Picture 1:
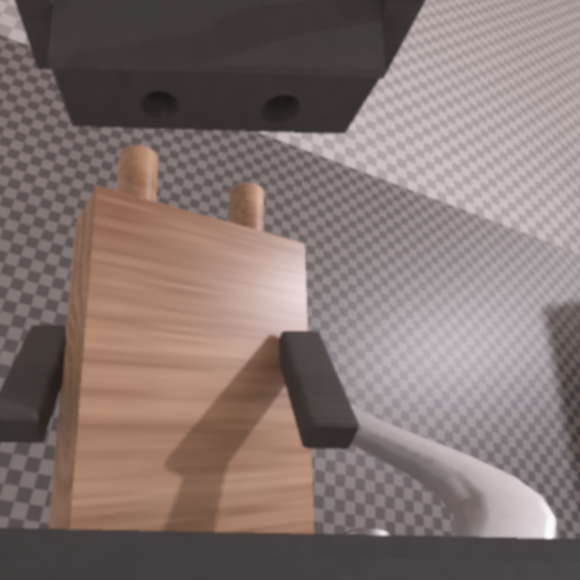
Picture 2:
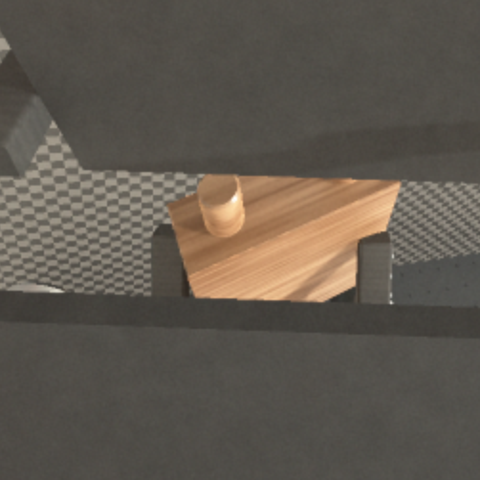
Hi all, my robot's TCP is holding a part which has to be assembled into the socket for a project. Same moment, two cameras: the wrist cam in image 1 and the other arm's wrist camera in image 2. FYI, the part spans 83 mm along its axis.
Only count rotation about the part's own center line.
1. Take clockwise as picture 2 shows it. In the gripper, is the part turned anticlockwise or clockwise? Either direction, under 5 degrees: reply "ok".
Anticlockwise
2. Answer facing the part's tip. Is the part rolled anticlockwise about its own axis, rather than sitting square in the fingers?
Yes
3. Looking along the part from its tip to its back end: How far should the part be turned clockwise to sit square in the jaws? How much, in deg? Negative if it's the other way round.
26
